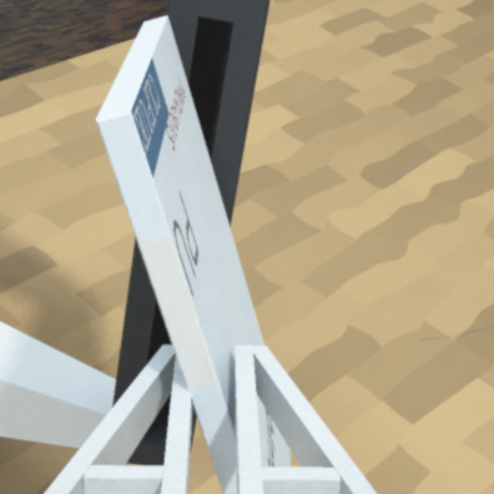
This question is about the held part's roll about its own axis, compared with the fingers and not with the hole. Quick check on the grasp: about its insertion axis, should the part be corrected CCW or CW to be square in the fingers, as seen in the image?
CW

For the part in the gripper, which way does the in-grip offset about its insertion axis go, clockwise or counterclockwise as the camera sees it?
counterclockwise

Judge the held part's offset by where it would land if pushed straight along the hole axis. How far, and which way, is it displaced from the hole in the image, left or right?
6.3 mm right

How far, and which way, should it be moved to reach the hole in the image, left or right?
6.3 mm left

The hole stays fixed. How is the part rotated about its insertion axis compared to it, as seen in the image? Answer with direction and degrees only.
counterclockwise 25 degrees

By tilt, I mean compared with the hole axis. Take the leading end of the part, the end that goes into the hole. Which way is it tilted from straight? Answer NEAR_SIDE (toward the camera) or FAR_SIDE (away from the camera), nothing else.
NEAR_SIDE

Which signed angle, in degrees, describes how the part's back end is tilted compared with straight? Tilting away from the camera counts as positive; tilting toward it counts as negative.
+2°

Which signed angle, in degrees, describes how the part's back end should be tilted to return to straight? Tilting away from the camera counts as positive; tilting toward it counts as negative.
-2°

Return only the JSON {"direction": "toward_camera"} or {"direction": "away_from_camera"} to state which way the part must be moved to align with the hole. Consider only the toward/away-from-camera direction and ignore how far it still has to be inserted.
{"direction": "away_from_camera"}
